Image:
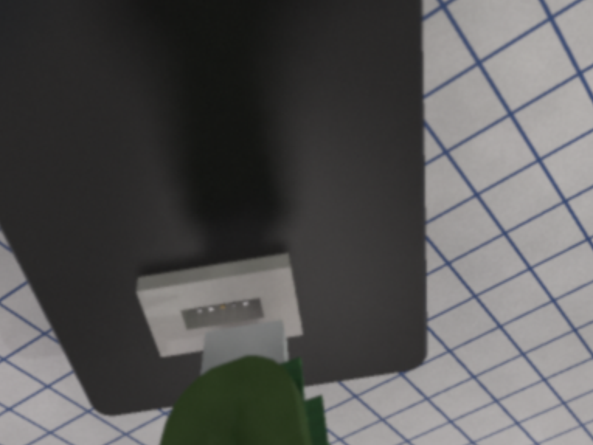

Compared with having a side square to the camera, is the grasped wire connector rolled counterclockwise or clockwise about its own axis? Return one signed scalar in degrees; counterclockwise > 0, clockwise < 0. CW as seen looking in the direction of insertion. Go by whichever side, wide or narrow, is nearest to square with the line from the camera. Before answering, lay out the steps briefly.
Across its tip, its midline runs from [208, 340] to [284, 329]
Square to the camera, that would run from [207, 334] to [284, 335]
So it's rolled about 12° counterclockwise
Answer: 12
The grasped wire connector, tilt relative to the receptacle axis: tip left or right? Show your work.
Tip at [246, 334]
10 mm back along its center line: [245, 382]
If it were straight, that would be at [249, 388]
The difference has a component of 3.6 px left
At about 6.53 px/mm, that's 3.6 / 6.53 = 0.6 mm
Its rear end leans asin(0.6 / 10) = 3° that way, so its tip points right
Answer: Right
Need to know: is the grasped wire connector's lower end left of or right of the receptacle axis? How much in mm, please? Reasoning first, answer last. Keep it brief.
Tip at [246, 334], receptacle at [222, 314]
Gap along the axis ≈ 3.2 mm
Pushed straight in, it lands at [245, 319]
Its miss has a component of 22.1 px right
Scale that way ≈ 5.86 px/mm
Offset = 22.1 / 5.86 = 3.8 mm
Answer: 3.8 mm right
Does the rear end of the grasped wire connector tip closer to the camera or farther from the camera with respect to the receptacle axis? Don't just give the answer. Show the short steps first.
If it were straight, the grasped wire connector would be seen about 51° from end-on
It's seen about 43° from end-on
Its rear end leans 51 - 43 = 8° closer to the camera, so its tip points farther from the camera
Answer: Closer
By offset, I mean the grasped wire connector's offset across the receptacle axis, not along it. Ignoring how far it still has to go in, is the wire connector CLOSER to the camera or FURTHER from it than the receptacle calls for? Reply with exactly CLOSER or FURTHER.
FURTHER
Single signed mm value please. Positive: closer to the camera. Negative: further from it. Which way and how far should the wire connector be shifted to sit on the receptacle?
1.7
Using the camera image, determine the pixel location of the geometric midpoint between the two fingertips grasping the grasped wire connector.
[251, 397]
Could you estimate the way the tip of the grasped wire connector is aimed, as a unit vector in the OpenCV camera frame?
[0.00, -0.40, 0.92]
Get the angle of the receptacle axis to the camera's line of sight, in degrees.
49
